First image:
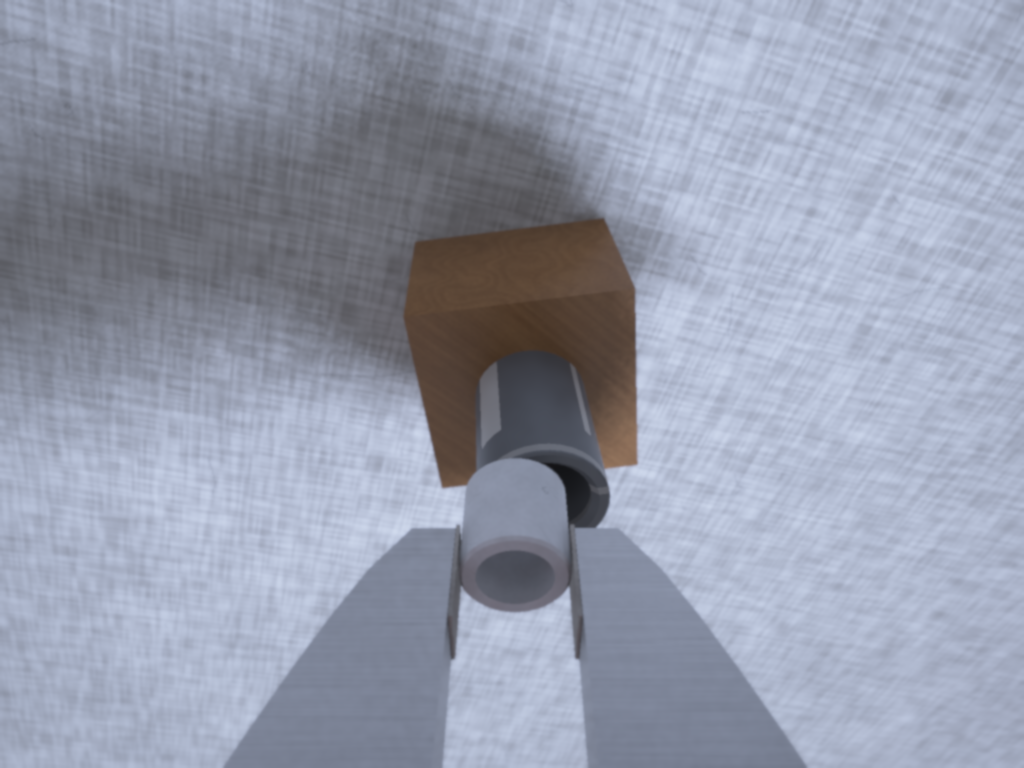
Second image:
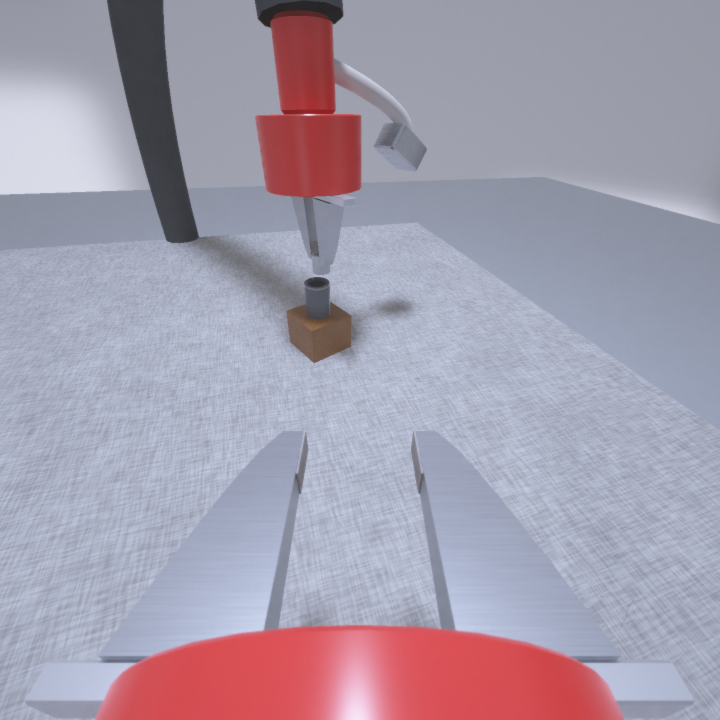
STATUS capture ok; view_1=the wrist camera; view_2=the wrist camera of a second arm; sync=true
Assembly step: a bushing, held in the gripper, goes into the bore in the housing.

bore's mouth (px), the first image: [544, 504]
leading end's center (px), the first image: [515, 496]
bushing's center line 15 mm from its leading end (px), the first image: [515, 562]
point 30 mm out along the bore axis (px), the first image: [561, 639]
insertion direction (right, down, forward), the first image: [-0.06, -0.56, 0.83]
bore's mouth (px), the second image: [316, 282]
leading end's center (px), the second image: [321, 271]
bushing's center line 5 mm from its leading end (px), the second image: [321, 266]
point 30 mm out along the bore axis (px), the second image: [315, 252]
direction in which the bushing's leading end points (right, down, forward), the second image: [0.01, 0.81, 0.58]
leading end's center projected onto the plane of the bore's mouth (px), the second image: [321, 278]
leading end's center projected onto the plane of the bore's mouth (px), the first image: [513, 470]

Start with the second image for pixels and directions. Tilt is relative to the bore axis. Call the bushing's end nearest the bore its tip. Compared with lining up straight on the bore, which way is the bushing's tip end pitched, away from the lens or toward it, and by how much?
Toward the lens, 3°

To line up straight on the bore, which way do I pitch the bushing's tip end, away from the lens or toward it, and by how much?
Away from the lens, 3°

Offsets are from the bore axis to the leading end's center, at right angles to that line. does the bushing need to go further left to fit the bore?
yes

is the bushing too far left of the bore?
no

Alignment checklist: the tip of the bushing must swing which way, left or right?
left

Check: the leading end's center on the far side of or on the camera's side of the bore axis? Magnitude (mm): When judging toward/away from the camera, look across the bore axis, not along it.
far side, 9.4 mm

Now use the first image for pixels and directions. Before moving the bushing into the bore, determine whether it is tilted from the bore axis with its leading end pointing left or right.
right
